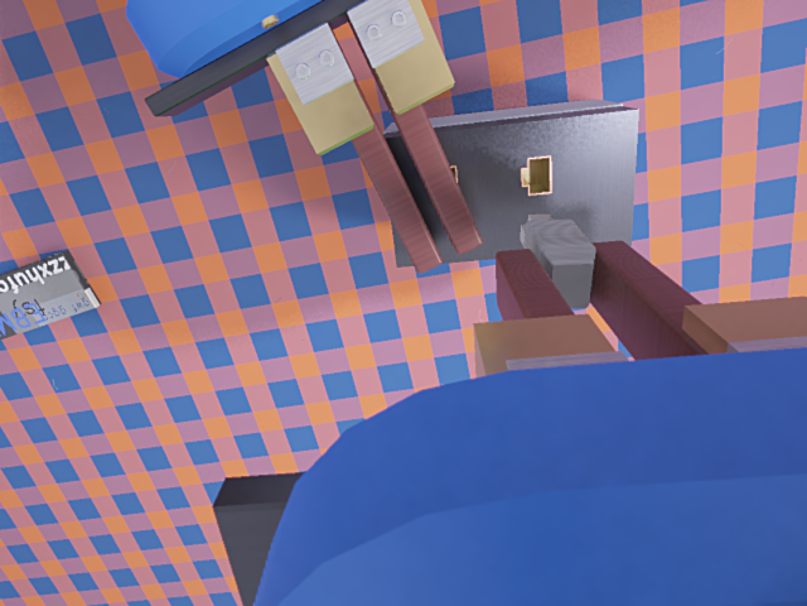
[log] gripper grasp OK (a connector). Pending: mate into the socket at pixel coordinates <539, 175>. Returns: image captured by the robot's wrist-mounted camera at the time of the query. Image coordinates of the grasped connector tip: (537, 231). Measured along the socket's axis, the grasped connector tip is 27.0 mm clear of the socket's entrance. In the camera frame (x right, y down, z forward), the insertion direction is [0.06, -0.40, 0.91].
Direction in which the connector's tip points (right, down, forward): [0.04, -0.43, 0.90]
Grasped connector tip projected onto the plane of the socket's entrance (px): (525, 210)

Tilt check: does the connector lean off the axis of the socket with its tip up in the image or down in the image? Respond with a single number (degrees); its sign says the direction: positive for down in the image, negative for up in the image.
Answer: -2

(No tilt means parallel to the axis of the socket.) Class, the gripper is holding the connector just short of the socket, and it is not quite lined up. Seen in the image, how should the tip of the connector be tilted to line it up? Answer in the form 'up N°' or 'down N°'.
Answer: down 2°

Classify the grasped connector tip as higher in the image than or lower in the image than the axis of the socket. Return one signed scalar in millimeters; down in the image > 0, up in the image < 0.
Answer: +12.7

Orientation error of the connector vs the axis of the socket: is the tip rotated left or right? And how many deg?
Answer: Left, 1°
